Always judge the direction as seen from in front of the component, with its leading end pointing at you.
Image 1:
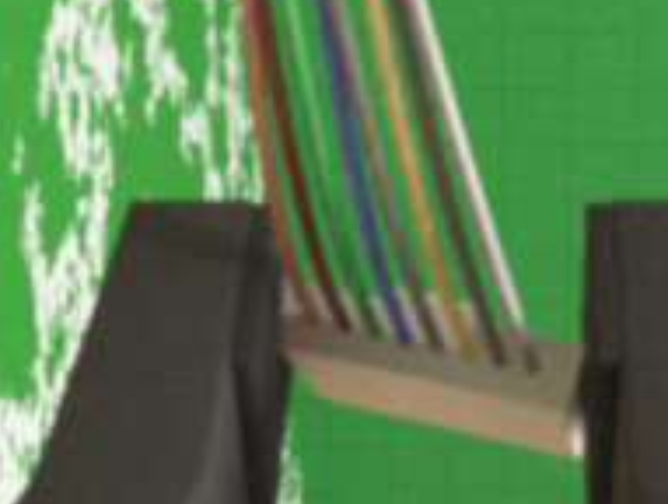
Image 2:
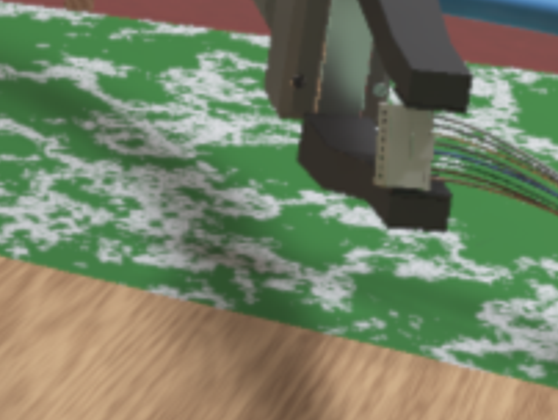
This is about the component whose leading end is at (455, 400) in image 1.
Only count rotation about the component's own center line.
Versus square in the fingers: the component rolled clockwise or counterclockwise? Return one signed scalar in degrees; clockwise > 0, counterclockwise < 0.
-15.3
